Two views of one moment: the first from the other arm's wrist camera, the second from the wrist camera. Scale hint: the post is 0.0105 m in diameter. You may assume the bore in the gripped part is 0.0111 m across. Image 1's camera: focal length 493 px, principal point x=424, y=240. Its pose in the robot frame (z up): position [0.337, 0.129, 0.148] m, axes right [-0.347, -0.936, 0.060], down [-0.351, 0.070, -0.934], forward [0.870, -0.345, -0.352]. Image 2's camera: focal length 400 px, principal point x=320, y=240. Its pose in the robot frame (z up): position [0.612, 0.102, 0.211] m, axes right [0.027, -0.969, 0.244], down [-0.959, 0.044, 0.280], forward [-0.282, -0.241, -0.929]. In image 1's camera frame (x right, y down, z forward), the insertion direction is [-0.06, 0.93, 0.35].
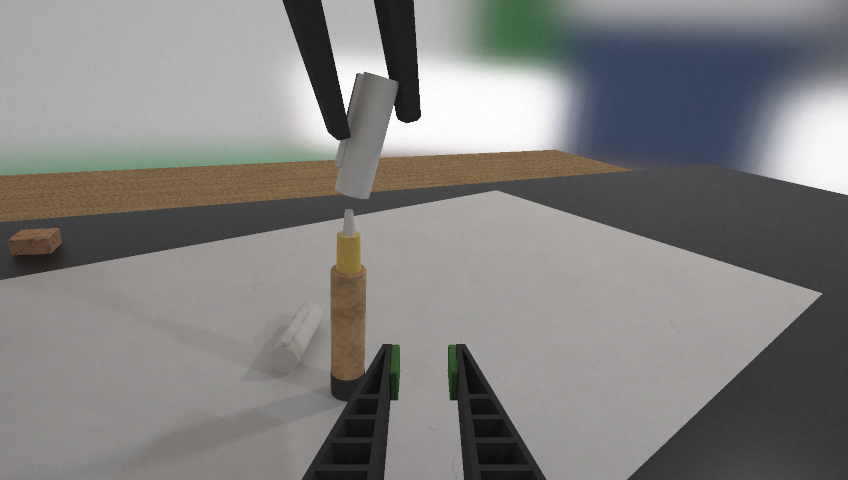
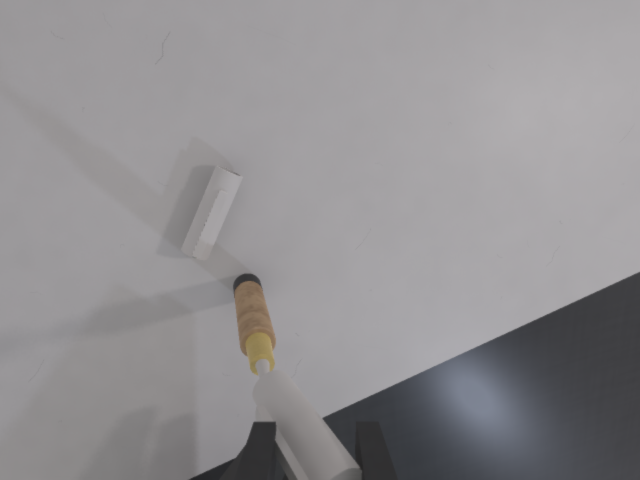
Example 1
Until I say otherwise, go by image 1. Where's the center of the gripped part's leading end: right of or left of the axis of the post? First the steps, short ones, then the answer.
Leading end at x=351, y=193, post at x=349, y=210
Gap along the axis ≈ 6.4 mm
Pushed straight on, it lands at x=351, y=208
Its miss has a component of 2.6 px right
Scale that way ≈ 2.51 px/mm
Offset = 2.6 / 2.51 = 1.0 mm
Answer: right
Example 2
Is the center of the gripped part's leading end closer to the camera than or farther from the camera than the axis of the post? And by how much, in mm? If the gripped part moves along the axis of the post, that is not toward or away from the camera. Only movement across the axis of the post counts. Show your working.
Image 1: leading end at x=351, y=193, post at x=349, y=210
Image 2: leading end at x=271, y=388, post at x=265, y=381
Let g be the gap along the axis, d the offset away from image 1's camera, and s the offset to the right in image 1
s ≈ 1.0 mm
In image 1 it looks 6.6 mm out along the axis: 0.95 g + 0.3 d = 6.6
In image 2 it looks 2.8 mm out along the axis: 0.59 g - 0.75 d + 0.29 s = 2.8
Solving: g = 6.4 mm, d = 1.7 mm
Answer: farther, 1.7 mm
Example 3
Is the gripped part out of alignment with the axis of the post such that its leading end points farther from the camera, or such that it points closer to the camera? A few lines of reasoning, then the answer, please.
If it were straight, the gripped part would be seen about 74° from end-on
It's seen about 79° from end-on
Its rear end leans 79 - 74 = 5° farther from the camera, so its leading end points closer to the camera
Answer: closer
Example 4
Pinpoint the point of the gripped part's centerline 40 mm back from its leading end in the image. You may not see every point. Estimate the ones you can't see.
x=377, y=93
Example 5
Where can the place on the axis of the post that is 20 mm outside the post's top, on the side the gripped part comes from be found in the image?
x=349, y=160
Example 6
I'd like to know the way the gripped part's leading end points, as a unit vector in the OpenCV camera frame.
[-0.28, 0.93, 0.24]
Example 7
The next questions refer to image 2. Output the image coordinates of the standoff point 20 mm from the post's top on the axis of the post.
x=273, y=420
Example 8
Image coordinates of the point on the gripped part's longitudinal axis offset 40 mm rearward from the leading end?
x=330, y=475
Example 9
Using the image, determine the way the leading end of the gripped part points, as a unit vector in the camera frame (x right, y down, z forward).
[-0.47, -0.24, 0.85]
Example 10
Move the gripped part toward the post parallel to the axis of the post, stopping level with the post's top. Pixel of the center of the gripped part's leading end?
x=269, y=377
